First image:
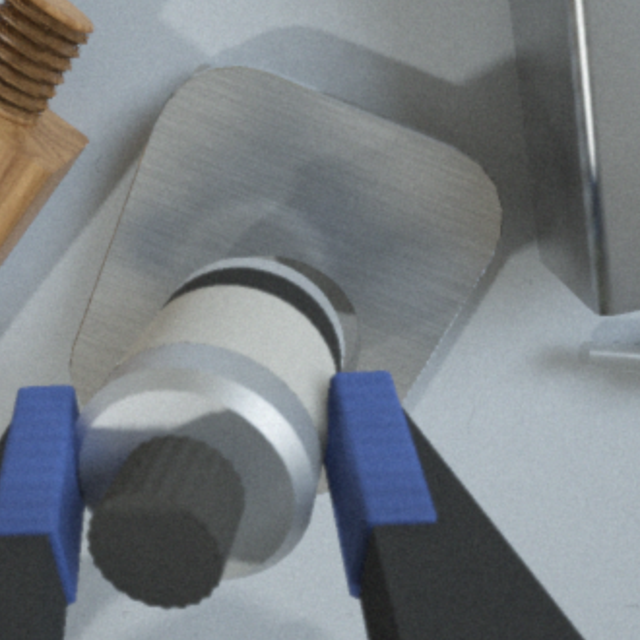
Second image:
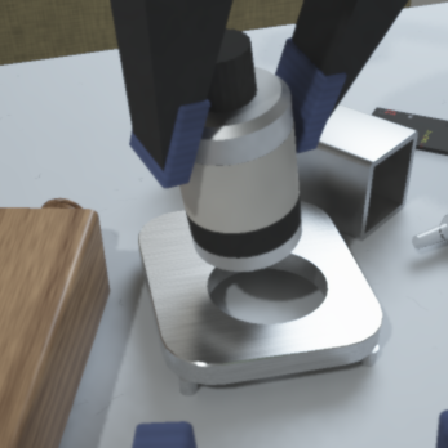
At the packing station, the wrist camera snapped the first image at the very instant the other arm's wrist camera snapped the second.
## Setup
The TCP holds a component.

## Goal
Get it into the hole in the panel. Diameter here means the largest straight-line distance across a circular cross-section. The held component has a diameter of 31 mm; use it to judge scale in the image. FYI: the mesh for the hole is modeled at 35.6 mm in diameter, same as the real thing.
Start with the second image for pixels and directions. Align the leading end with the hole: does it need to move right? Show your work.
Leading end at (248, 238), hole at (267, 284)
Gap along the axis ≈ 13.0 mm
Pushed straight in, it lands at (248, 275)
Its miss has a component of 20.0 px left
Scale that way ≈ 3.41 px/mm
Offset = 20.0 / 3.41 = 5.9 mm
Answer: yes
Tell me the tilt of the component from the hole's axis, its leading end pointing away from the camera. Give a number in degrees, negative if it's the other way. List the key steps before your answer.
If it were straight, the component would be seen about 56° from end-on
It's seen about 50° from end-on
Its back end leans 56 - 50 = 6° towards the camera, so its leading end points away from the camera
Answer: +6
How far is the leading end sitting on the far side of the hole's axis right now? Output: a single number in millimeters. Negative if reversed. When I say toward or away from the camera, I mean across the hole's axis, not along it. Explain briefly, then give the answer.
The second image: leading end at (248, 238), hole at (267, 284)
The first image: leading end at (251, 340), hole at (263, 345)
Let g be the gap along the axis, d the offset away from the second image's camera, and s the offset to the right in the second image
s ≈ -5.9 mm
In the second image it looks 12.7 mm out along the axis: 0.79 g + 0.61 d + 0.01 s = 12.7
In the first image it looks -0.9 mm out along the axis: 0.41 g - 0.71 d + 0.57 s = -0.9
Solving: g = 13.0 mm, d = 4.1 mm
Answer: +4.1
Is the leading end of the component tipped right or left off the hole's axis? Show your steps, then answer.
Leading end at (248, 238)
50 mm back along its center line: (221, 72)
If it were straight, that would be at (250, 60)
The difference has a component of 27.9 px left
At about 4.27 px/mm, that's 27.9 / 4.27 = 6.5 mm
Its back end leans asin(6.5 / 50) = 7° that way, so its leading end points right
Answer: right
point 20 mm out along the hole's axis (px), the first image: (263, 395)
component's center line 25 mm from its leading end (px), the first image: (218, 411)
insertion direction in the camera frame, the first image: [0.15, -0.42, 0.90]
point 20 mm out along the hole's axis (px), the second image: (269, 226)
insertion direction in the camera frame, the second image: [-0.01, 0.71, 0.71]
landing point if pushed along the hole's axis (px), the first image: (252, 312)
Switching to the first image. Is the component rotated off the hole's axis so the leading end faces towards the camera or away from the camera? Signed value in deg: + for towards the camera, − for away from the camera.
0
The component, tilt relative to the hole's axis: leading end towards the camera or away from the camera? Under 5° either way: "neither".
neither
